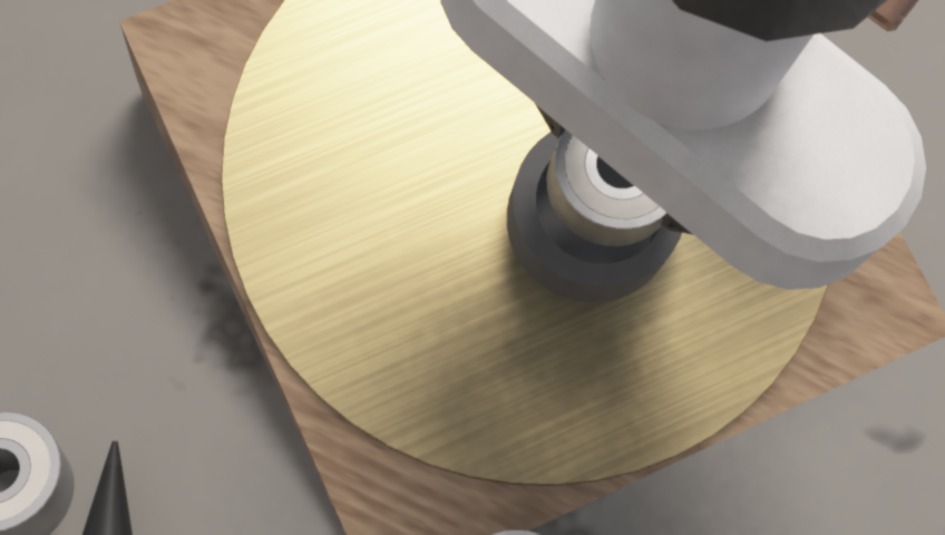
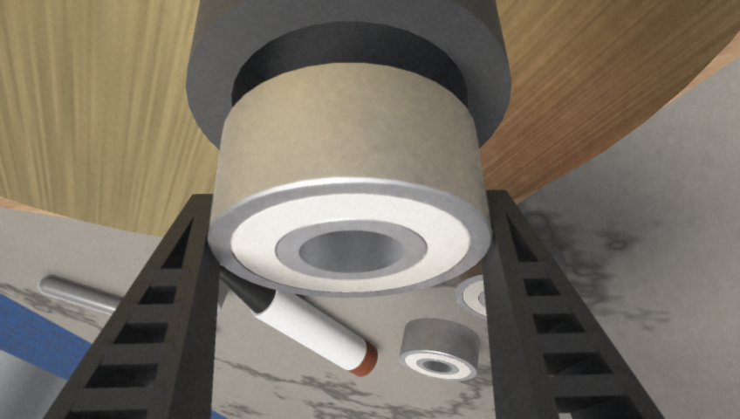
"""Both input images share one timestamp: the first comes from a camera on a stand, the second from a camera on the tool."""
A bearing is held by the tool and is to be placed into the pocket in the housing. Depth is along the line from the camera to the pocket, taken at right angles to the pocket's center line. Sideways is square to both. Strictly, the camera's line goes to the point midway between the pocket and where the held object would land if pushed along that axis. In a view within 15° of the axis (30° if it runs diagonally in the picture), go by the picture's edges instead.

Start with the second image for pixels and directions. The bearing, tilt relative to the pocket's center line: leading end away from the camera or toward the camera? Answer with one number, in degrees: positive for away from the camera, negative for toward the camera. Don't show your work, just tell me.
0

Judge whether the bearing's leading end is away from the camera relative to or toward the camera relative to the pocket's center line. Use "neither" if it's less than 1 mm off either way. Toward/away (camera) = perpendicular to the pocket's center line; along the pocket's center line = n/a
Toward

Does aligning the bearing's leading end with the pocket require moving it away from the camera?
Yes

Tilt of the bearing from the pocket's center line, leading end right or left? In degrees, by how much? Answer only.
0°

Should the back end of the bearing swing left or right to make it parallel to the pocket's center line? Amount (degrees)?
0°

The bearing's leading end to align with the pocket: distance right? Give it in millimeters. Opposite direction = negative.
0.1
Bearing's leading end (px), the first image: [611, 183]
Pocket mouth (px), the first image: [600, 201]
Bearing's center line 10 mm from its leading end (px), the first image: [617, 172]
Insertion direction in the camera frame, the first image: [-0.09, 0.27, 0.96]
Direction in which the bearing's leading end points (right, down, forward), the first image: [-0.09, 0.27, 0.96]
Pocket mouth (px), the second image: [350, 113]
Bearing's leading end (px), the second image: [350, 153]
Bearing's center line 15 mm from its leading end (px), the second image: [351, 246]
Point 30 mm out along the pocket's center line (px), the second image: [353, 291]
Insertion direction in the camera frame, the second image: [-0.03, -0.88, 0.47]
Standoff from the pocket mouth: 9.6 mm
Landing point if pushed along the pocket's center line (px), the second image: [349, 102]
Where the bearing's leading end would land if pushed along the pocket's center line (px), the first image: [605, 194]
